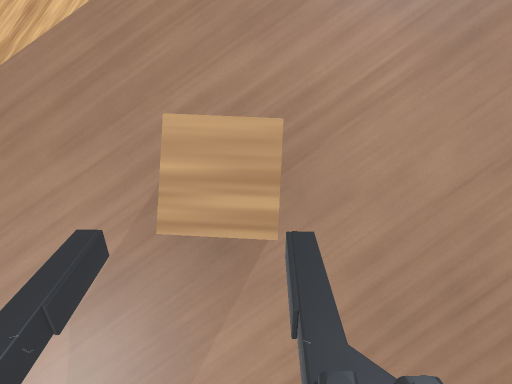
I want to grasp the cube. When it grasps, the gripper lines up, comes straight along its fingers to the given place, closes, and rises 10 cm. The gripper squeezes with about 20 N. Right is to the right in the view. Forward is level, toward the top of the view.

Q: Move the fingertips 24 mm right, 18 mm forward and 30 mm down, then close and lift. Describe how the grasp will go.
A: A finger hits the cube on the way in.

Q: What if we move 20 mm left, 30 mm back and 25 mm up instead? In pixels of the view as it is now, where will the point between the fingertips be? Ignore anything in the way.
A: (92, 381)

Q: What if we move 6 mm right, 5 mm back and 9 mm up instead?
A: (211, 266)

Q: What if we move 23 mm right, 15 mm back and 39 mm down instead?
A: (266, 266)

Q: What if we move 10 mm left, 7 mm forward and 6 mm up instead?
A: (158, 223)
